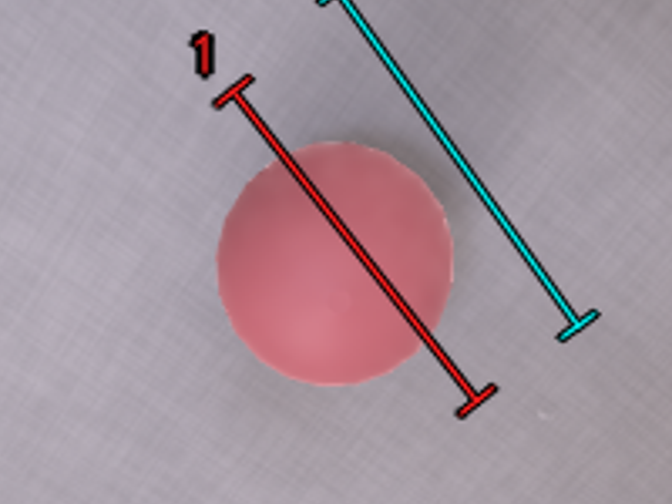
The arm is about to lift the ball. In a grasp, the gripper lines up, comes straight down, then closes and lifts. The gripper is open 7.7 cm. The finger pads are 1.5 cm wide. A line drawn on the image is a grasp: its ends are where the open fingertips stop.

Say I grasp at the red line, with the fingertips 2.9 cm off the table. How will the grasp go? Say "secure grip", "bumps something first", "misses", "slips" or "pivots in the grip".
secure grip
